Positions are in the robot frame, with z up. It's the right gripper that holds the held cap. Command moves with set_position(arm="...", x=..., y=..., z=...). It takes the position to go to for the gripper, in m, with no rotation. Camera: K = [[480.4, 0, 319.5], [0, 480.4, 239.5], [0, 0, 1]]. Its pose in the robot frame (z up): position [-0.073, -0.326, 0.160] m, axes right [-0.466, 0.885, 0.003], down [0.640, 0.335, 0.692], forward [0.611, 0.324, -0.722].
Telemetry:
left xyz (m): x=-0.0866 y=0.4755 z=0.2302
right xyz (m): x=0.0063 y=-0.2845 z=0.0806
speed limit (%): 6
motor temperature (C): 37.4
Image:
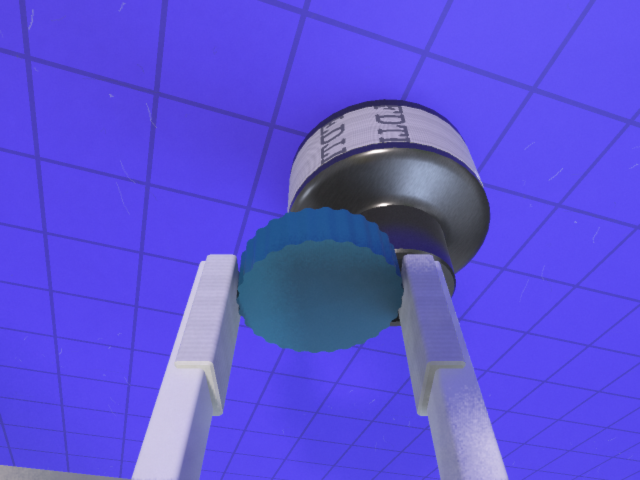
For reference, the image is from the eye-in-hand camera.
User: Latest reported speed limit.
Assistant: 6%
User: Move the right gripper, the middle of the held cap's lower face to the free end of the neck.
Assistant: set_position(arm="right", x=0.0075, y=-0.2595, z=0.0776)
